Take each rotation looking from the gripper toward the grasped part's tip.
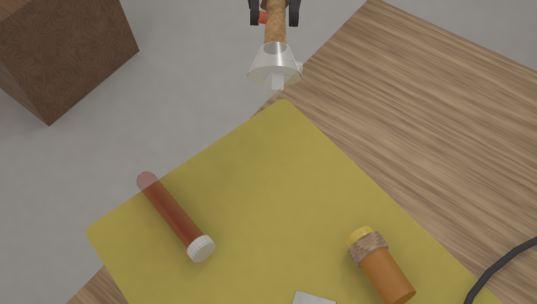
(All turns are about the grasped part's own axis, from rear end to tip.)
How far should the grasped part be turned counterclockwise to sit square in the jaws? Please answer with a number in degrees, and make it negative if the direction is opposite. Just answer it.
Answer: -16

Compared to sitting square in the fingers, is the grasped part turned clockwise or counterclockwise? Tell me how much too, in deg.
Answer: counterclockwise, 16 degrees

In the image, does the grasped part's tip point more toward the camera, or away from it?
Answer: toward
